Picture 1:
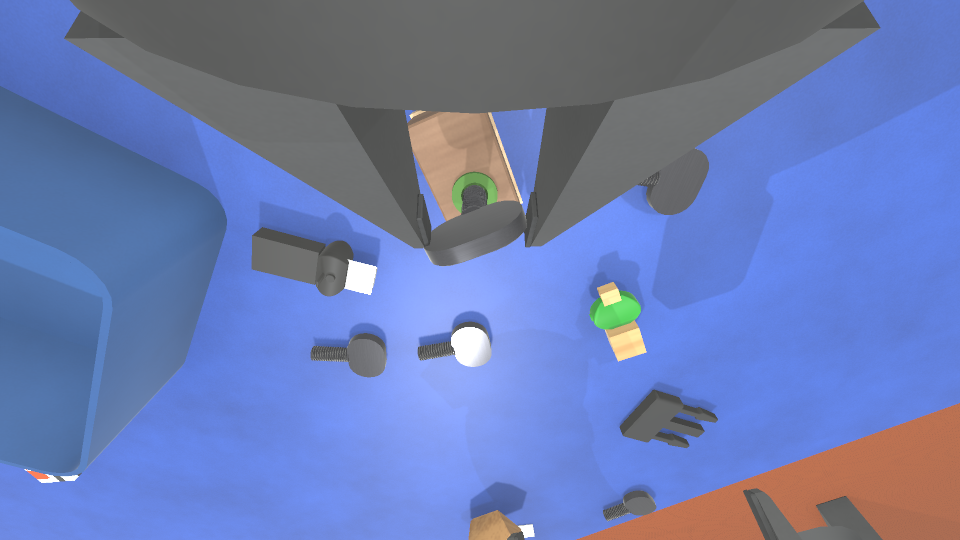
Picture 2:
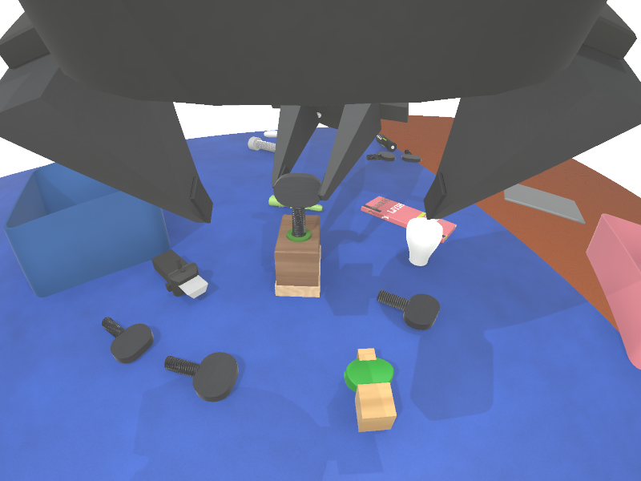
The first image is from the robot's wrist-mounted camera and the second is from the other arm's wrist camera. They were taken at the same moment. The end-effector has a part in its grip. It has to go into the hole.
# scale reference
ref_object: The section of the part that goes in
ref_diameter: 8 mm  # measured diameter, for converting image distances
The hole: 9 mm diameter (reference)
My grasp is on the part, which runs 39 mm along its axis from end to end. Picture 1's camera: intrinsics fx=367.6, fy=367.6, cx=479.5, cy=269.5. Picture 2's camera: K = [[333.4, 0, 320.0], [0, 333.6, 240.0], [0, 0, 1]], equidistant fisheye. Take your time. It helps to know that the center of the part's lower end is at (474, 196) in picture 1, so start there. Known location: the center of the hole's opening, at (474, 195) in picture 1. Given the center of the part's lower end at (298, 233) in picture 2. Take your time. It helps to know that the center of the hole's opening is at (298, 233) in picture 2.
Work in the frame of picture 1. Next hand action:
It's lined up and straight, so guide it straight in.
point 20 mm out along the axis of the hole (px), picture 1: (474, 219)
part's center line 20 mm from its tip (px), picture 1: (474, 219)
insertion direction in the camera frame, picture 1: [-0.01, -0.51, 0.86]
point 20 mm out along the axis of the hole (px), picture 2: (298, 204)
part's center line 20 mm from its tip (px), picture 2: (298, 204)
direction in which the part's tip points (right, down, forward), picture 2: [-0.02, 0.84, 0.54]
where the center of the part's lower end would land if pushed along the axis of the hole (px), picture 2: (298, 233)
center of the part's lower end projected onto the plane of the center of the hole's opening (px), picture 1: (474, 195)
